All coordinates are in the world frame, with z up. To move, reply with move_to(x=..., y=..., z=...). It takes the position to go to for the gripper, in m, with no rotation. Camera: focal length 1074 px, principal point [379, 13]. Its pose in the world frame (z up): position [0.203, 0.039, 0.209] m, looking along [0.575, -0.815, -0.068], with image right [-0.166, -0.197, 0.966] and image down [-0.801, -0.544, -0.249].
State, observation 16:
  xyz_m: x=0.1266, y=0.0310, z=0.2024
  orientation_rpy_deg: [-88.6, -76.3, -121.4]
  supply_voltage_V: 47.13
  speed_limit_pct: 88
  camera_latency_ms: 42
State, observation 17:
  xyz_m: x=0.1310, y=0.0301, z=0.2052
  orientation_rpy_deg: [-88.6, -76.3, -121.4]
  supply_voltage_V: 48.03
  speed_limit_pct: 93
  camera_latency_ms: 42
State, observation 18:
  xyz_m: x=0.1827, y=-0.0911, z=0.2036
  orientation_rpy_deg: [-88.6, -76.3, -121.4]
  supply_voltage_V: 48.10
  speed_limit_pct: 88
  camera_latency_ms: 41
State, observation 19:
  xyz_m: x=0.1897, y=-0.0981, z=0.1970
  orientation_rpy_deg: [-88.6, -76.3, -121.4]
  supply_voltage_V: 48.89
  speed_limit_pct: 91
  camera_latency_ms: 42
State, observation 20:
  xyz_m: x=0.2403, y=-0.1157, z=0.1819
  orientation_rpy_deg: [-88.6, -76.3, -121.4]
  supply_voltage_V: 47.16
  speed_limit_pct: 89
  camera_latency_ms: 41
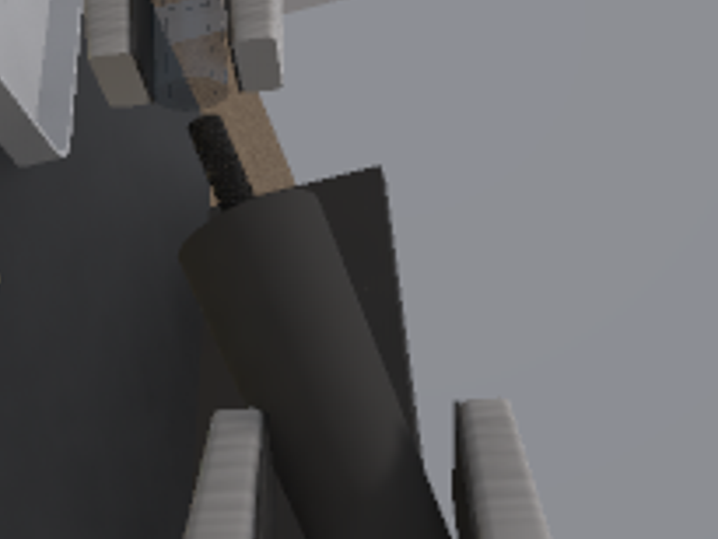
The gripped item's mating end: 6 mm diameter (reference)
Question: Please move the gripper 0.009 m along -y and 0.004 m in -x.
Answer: move_to(x=0.2363, y=-0.1247, z=0.1819)

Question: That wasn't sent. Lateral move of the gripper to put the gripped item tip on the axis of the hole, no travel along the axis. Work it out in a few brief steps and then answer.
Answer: Now at x=0.2403, y=-0.1157, z=0.1819
Move by x=-0.0001, y=0.0014, z=-0.0013
x: 0.2403 - 0.0001 = 0.2402
y: -0.1157 + 0.0014 = -0.1143
z: 0.1819 - 0.0013 = 0.1806
Answer: move_to(x=0.2402, y=-0.1143, z=0.1806)
